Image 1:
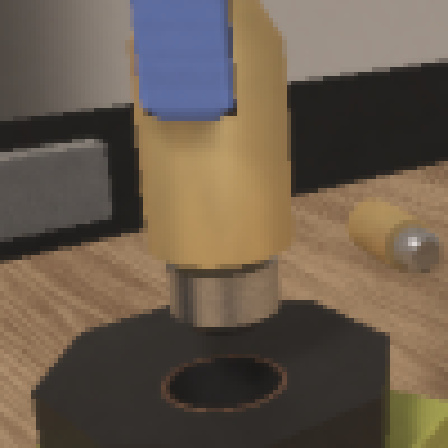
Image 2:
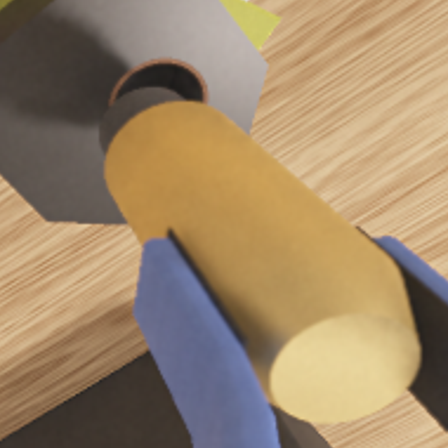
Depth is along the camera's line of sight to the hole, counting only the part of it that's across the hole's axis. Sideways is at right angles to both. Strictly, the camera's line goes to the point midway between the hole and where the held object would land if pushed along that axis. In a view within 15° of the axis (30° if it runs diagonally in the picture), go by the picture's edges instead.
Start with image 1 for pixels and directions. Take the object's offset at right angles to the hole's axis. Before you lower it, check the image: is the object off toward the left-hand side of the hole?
No
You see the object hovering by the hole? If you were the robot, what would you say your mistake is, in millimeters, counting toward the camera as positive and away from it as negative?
-6.9 mm
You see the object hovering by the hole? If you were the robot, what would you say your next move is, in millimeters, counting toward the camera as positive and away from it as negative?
+6.9 mm
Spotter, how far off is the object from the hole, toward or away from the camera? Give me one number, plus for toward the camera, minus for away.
-6.9 mm
